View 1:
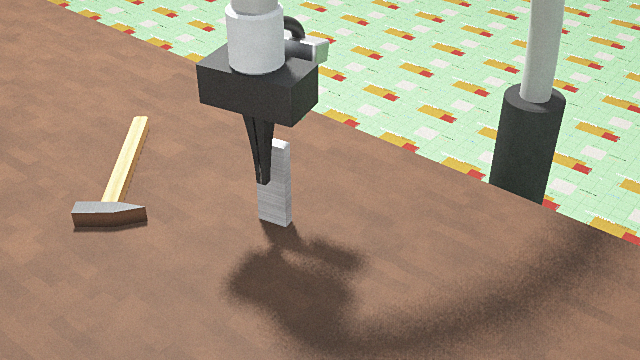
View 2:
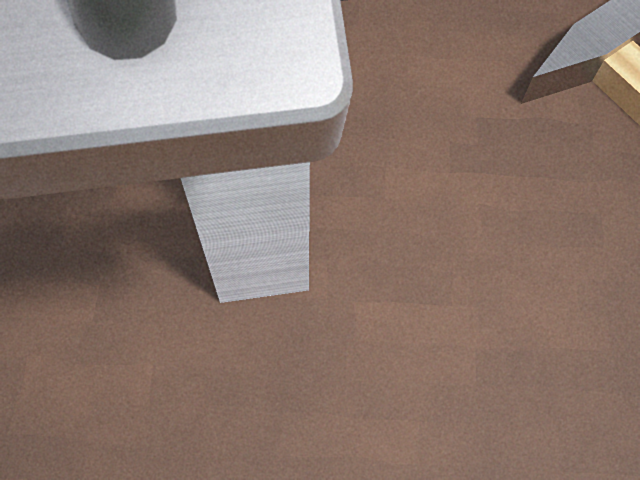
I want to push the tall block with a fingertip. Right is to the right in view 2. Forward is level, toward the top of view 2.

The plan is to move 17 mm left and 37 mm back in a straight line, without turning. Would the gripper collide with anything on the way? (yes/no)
yes
